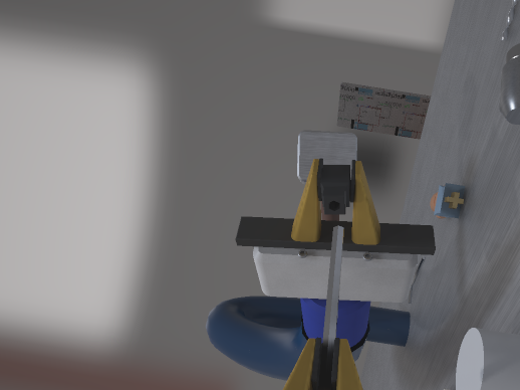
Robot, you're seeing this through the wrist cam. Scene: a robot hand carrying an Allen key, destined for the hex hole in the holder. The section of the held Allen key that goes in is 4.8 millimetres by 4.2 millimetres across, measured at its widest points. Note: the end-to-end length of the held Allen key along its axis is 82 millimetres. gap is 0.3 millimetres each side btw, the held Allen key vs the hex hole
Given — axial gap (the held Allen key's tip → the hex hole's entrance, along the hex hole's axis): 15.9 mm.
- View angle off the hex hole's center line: 36°
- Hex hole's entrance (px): (334, 205)
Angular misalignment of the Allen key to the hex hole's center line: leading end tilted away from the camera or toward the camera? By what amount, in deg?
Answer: 10° toward
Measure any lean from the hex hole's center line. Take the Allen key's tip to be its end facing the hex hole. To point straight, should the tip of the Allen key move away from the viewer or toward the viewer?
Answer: away
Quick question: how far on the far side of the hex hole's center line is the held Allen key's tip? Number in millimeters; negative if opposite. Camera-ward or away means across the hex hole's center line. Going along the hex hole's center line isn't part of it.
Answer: -1
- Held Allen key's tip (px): (338, 228)
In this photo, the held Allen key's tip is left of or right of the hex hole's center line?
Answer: Right
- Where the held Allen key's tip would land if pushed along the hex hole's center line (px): (340, 205)
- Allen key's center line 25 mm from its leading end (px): (334, 280)
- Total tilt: 10°
